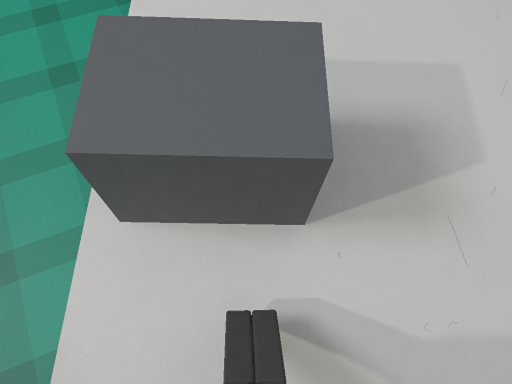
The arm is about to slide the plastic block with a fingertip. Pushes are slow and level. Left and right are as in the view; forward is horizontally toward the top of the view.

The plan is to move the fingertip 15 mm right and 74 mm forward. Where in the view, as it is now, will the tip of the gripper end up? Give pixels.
(287, 135)

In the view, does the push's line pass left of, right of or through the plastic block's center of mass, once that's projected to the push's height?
Right of it

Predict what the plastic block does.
It slides, and turns counterclockwise by about 40° (seen from above).
